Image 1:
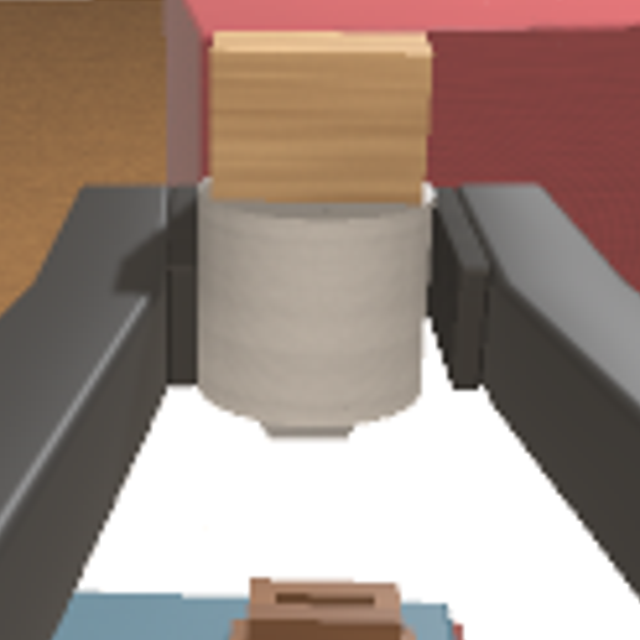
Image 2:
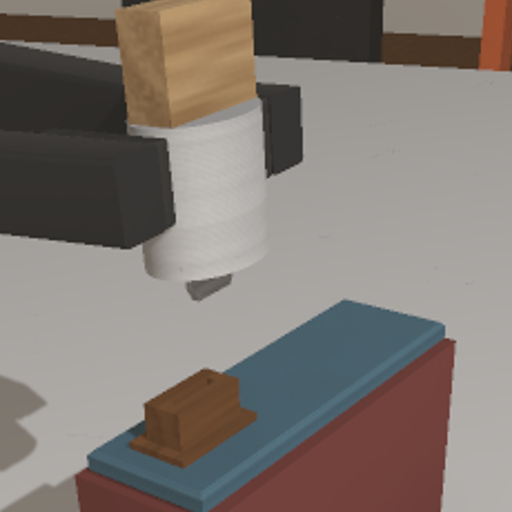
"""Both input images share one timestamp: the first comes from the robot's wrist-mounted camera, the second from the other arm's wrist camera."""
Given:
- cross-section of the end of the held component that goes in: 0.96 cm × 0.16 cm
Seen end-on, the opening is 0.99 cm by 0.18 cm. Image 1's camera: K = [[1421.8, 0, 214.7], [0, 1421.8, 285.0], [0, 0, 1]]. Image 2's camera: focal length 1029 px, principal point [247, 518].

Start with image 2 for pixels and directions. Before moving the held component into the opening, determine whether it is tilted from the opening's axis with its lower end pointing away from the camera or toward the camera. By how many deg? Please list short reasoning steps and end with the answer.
If it were straight, the held component would be seen about 68° from end-on
It's seen about 69° from end-on
Its upper end leans 69 - 68 = 1° away from the camera, so its lower end points toward the camera
So: Toward, 1°
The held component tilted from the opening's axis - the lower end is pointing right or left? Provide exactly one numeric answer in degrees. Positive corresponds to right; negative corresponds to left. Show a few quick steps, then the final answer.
Lower end at [211, 291]
30 mm back along its center line: [191, 75]
If it were straight, that would be at [199, 76]
The difference has a component of 8.1 px left
At about 7.56 px/mm, that's 8.1 / 7.56 = 1.1 mm
Its upper end leans asin(1.1 / 30) = 2° that way, so its lower end points right
So: 2
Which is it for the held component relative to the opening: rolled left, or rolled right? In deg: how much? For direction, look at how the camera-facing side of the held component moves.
Right, 1°
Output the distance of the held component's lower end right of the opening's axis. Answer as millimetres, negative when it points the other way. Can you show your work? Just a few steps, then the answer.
Lower end at [211, 291], opening at [192, 390]
Gap along the axis ≈ 16.4 mm
Pushed straight in, it lands at [217, 391]
Its miss has a component of 25.0 px right
Scale that way ≈ 6.35 px/mm
Offset = 25.0 / 6.35 = 3.9 mm
So: 3.9
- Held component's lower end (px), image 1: [307, 436]
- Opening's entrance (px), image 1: [324, 600]
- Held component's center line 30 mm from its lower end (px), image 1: [317, 142]
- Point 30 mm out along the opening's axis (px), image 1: [331, 322]
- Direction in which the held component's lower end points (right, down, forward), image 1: [0.00, 0.92, 0.40]
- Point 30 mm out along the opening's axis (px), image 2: [178, 200]
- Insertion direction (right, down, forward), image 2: [0.03, 0.83, 0.56]
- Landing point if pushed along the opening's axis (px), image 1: [304, 580]
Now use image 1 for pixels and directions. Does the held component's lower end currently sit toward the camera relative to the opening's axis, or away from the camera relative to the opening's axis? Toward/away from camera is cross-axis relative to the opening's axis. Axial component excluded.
Away
